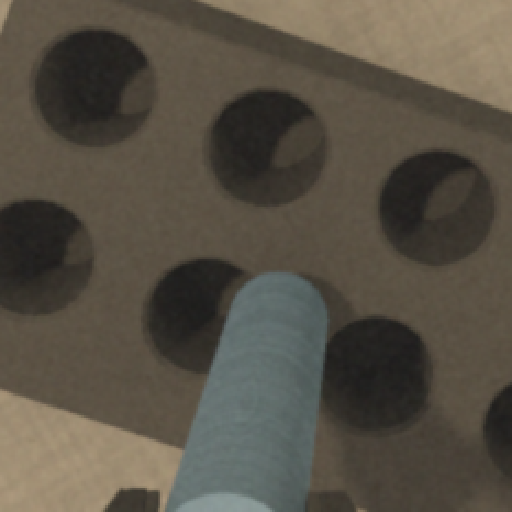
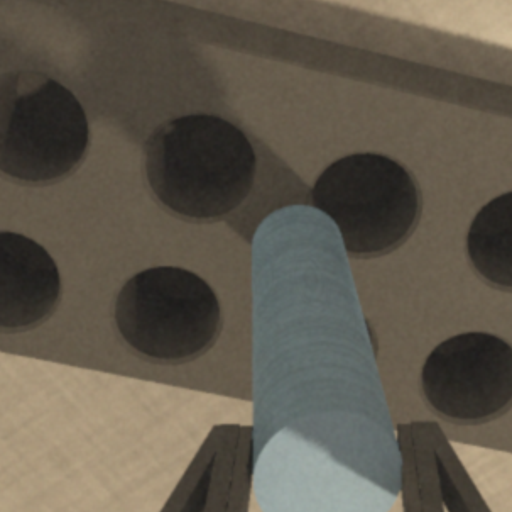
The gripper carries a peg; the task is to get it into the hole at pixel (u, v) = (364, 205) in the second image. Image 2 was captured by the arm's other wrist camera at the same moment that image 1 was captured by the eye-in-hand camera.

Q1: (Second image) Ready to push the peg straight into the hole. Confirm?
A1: Not yet. Swing the peg's rear end 3° left, pivoting on its tip. Move the peg 15.5 mm right and 3.7 mm towards the camera. Then slide it straight in.
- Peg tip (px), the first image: (278, 319)
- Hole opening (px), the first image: (205, 318)
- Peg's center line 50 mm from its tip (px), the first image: (244, 478)
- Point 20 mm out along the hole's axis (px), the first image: (192, 366)
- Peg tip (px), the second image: (297, 247)
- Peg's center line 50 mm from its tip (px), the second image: (317, 391)
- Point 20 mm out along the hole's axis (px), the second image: (373, 246)
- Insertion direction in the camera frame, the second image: [-0.03, -0.27, 0.96]
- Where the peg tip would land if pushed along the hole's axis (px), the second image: (297, 228)
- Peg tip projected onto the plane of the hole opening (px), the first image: (280, 299)

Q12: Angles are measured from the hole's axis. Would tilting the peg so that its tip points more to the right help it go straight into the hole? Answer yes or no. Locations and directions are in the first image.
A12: no

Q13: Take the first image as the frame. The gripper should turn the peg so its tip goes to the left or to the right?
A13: So the tip goes to the left.
